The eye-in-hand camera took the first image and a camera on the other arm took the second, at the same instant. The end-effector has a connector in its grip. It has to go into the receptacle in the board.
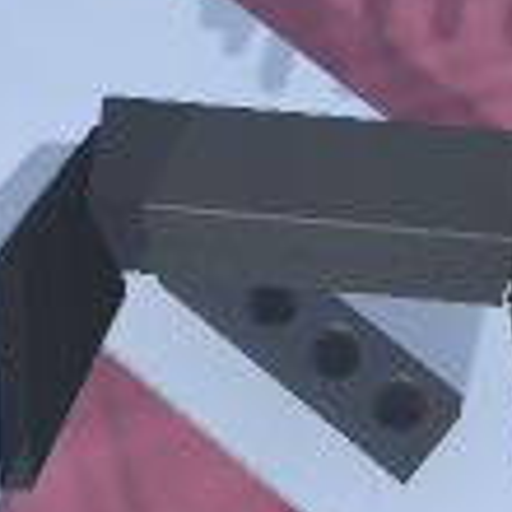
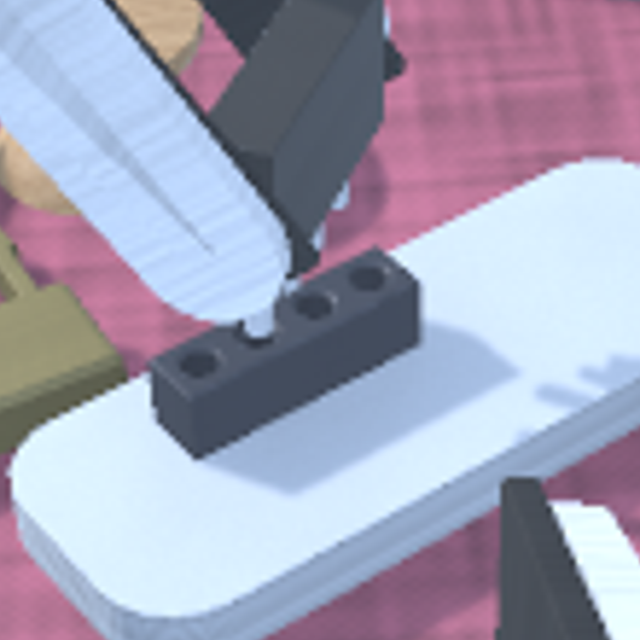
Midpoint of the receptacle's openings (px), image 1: (304, 325)
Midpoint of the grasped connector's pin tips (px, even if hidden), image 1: (321, 271)
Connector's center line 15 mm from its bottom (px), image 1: (314, 218)
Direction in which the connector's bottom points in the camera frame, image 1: [-0.02, 0.37, 0.93]
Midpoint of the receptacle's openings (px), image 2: (286, 317)
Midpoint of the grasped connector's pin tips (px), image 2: (297, 262)
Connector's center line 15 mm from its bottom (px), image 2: (293, 153)
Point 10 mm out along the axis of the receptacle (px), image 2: (281, 250)
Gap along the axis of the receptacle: 10 mm
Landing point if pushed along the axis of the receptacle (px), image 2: (302, 331)
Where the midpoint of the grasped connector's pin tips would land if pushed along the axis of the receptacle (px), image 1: (324, 300)
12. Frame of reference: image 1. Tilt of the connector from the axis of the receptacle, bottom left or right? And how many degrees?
0.9° right
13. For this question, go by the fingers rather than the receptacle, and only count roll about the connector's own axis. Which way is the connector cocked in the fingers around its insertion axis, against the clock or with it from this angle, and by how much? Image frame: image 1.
With the clock, 4.8°
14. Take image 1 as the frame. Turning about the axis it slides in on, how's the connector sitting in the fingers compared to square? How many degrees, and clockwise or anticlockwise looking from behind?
4.8 degrees clockwise
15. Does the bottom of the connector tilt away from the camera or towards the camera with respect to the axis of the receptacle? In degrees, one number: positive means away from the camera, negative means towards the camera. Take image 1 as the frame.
-1.1
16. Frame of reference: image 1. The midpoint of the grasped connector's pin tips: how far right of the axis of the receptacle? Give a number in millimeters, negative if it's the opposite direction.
2
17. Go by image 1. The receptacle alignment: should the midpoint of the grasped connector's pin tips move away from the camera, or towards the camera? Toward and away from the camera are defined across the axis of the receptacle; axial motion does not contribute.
Towards
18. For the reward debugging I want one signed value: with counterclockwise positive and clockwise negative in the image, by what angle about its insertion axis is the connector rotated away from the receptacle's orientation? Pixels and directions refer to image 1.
33.7°
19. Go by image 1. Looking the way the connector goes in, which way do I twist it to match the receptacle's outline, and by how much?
Clockwise, 33.7°
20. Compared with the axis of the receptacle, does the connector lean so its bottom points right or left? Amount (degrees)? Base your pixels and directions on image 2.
1.2° left
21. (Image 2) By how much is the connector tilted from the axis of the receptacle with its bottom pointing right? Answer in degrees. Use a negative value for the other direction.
-1.2
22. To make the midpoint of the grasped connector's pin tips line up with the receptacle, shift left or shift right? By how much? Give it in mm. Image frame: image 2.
2 mm left
